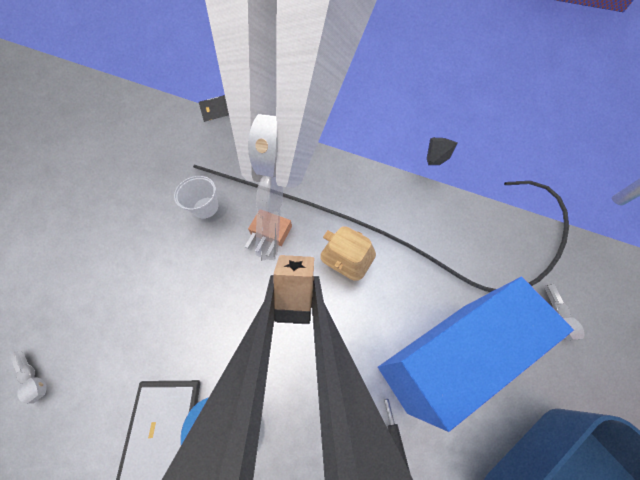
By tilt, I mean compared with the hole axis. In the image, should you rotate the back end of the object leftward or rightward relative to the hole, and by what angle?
Leftward, 4°

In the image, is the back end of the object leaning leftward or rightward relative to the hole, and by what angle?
Rightward, 4°

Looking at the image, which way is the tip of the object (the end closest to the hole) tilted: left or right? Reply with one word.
left

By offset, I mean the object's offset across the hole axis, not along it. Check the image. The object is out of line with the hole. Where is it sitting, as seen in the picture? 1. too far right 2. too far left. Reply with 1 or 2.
2

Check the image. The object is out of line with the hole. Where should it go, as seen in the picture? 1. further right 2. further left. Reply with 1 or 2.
1

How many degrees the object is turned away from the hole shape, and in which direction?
18° clockwise

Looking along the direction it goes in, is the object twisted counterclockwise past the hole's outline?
No.

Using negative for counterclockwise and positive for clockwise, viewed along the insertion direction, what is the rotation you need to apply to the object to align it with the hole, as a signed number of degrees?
-18°

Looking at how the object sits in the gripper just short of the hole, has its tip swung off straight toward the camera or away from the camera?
Its tip has swung 2° toward the camera.

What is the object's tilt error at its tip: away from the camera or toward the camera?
The tip is off by 2° toward the camera.

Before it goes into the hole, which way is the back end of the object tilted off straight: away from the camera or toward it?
The back end is tilted 2° away from the camera.

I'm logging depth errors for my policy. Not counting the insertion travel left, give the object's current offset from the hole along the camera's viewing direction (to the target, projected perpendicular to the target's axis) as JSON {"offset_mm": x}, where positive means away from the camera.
{"offset_mm": -3.2}
